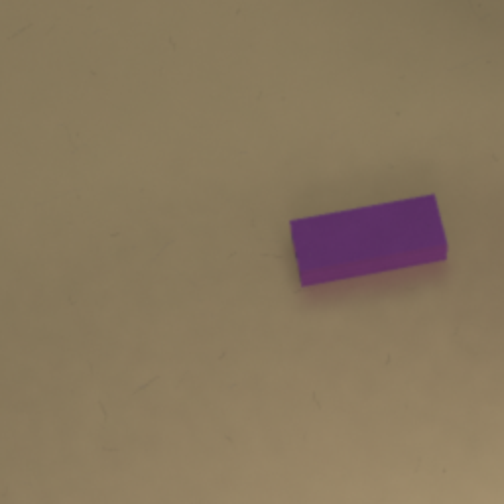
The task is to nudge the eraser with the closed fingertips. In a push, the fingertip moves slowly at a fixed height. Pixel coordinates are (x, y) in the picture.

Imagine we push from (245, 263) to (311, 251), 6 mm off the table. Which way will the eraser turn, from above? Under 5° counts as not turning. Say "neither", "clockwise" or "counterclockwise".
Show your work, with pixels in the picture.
In the picture, it goes mostly right.
The center of mass is at (368, 240).
The push's line passes through the center of mass.
Pushing right, through the center of mass, slides it with almost no turn.
Answer: neither
